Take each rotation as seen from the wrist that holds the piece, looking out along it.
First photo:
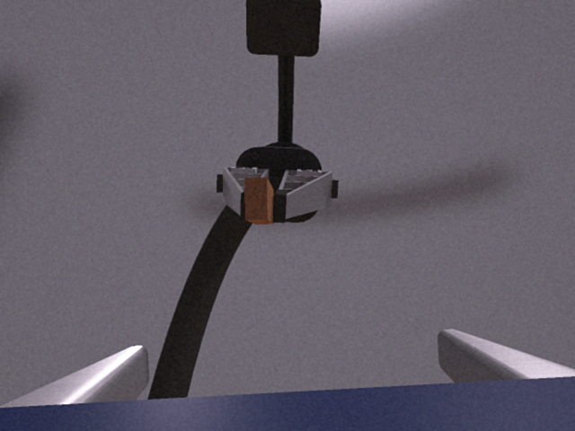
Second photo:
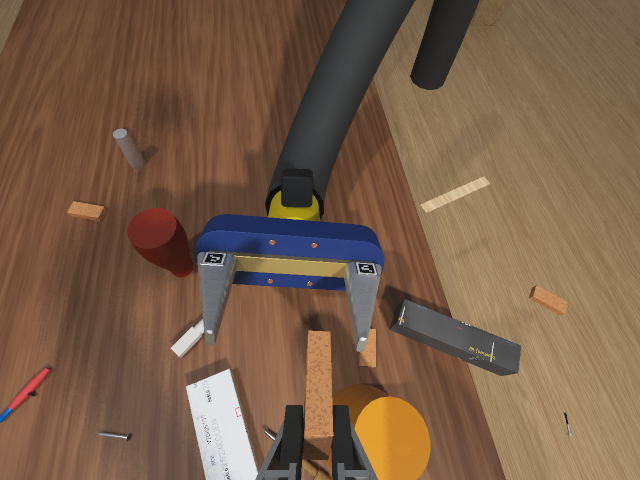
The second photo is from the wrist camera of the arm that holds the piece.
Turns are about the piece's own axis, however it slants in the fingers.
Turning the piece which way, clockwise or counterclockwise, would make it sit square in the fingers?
counterclockwise
